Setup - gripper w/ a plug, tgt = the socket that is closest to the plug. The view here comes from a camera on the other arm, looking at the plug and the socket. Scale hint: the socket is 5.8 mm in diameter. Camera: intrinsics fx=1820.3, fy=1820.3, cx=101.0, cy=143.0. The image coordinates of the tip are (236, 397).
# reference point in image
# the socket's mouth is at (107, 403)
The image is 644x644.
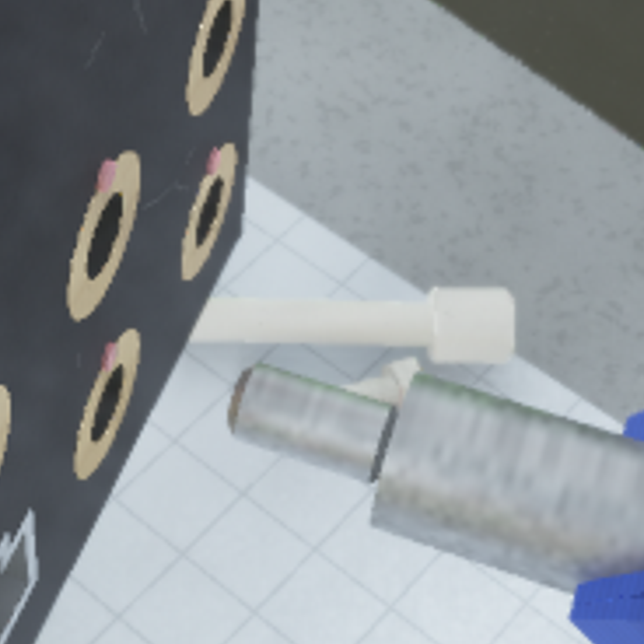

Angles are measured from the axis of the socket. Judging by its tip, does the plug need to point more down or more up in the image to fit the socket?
up

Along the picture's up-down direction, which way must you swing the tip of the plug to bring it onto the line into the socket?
Upward
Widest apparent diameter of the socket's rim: 83 px
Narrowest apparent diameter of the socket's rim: 19 px
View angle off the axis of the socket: 76°
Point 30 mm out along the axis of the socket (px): (527, 557)
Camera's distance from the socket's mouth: 12.9 cm
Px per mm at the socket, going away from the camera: 3.4
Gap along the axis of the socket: 0.0088 m
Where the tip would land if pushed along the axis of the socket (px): (116, 354)
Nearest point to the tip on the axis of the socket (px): (224, 446)
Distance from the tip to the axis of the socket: 0.0040 m
